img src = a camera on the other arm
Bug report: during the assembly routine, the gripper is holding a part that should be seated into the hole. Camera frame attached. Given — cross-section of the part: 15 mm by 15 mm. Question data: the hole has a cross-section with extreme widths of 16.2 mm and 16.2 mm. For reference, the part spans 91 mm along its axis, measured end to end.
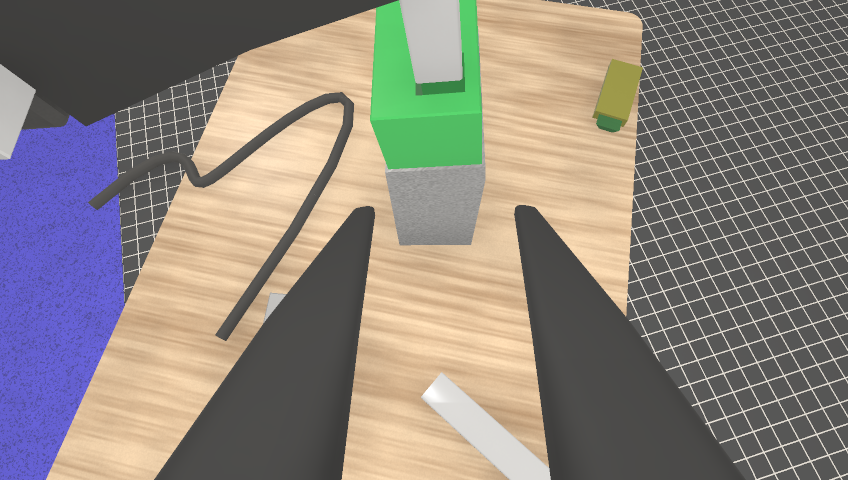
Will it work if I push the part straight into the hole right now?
Yes. It's lined up and straight, so guide it straight in.
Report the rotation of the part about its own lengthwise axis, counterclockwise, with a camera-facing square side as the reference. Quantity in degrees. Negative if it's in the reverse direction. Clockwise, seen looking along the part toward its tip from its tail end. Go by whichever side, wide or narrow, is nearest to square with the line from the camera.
-5.1
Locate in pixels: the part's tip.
(438, 63)
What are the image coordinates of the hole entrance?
(439, 73)
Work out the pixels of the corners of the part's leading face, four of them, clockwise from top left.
(415, 46), (461, 42), (462, 80), (415, 83)
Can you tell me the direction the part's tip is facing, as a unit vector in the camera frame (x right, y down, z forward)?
[0.12, 0.36, 0.93]
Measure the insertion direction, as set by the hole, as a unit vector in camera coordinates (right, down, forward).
[0.12, 0.36, 0.93]
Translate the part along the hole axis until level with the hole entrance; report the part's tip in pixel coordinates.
(439, 73)
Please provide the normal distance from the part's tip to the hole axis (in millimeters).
0.0 mm
